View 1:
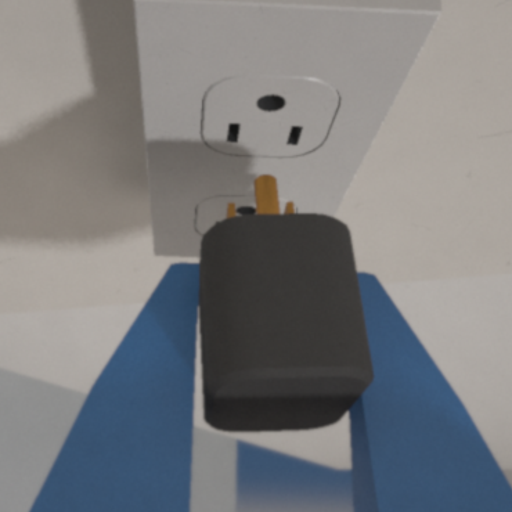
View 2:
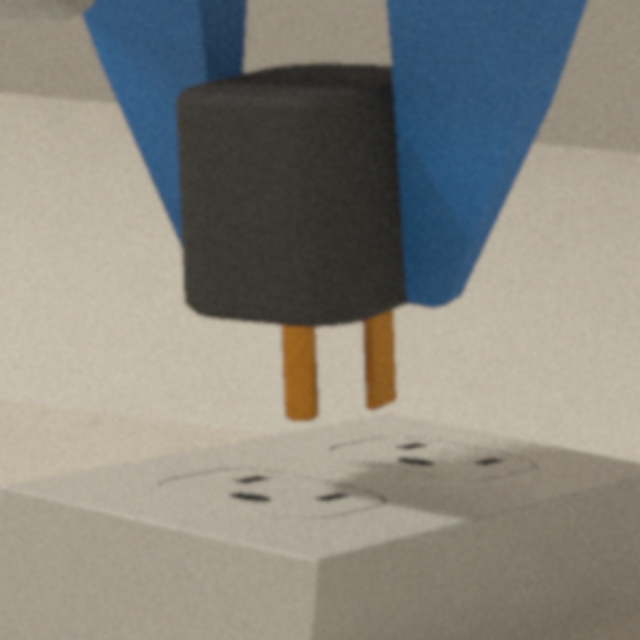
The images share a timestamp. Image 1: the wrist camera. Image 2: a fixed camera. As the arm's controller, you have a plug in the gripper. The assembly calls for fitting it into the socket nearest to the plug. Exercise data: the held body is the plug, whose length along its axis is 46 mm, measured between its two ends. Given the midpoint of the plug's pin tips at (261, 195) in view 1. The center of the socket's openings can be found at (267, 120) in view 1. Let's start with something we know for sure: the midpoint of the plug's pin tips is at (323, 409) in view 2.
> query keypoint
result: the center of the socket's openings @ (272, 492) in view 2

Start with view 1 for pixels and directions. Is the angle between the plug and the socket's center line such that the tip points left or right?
left

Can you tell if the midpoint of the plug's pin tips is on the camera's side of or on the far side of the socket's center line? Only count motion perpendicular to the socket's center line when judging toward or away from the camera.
far side

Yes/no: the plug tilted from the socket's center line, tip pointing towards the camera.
no

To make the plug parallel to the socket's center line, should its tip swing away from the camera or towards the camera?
towards
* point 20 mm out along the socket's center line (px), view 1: (267, 211)
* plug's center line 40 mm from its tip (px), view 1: (279, 374)
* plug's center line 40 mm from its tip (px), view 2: (312, 125)
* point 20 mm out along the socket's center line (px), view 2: (285, 346)
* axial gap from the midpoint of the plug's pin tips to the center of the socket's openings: 10.1 mm
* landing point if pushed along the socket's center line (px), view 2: (316, 481)
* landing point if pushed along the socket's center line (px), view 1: (261, 153)
